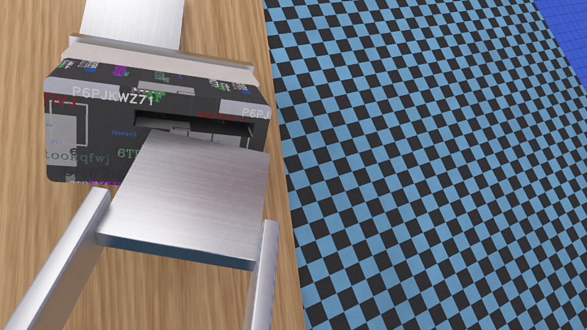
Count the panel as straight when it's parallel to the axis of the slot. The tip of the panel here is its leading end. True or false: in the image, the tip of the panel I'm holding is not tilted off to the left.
True
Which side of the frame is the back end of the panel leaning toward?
Left
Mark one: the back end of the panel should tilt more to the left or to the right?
right
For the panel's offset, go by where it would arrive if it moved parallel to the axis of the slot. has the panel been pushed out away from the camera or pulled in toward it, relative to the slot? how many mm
pushed out away from the camera, 7.4 mm
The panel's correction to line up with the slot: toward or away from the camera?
Toward
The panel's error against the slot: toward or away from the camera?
Away
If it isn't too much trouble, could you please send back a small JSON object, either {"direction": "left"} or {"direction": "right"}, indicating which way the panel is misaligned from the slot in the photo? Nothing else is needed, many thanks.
{"direction": "right"}
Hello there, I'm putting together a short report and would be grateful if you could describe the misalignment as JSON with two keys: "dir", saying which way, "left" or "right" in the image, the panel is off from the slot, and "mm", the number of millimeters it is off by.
{"dir": "right", "mm": 4.1}
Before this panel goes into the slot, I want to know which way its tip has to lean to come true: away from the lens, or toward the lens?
Away from the lens
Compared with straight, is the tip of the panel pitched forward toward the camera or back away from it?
The tip is pitched forward toward the camera.
